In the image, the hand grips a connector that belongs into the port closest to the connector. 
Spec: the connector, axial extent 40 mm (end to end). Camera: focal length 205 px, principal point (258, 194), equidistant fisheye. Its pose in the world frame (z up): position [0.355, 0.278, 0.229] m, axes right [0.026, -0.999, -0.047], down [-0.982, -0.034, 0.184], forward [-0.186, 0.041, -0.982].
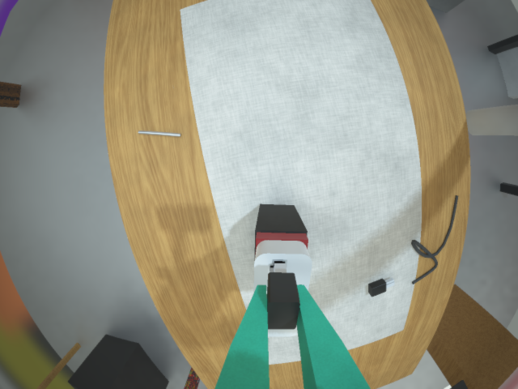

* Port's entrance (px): (279, 269)
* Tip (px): (279, 271)
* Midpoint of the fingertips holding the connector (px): (279, 289)
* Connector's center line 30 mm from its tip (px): (281, 303)
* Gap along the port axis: 3 mm
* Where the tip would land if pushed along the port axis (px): (279, 269)
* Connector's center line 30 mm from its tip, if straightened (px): (281, 303)

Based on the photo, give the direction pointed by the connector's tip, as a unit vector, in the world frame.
[0.00, 0.00, -1.00]

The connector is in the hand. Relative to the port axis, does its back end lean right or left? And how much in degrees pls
0°

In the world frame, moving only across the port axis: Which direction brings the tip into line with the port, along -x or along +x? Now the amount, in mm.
0 mm

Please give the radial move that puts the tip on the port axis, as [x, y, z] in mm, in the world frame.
[-0.1, 0.0, 0.0]

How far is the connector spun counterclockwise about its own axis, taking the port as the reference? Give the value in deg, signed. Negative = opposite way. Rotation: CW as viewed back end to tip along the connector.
0

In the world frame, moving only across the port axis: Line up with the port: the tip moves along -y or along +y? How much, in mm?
0 mm
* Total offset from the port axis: 0 mm
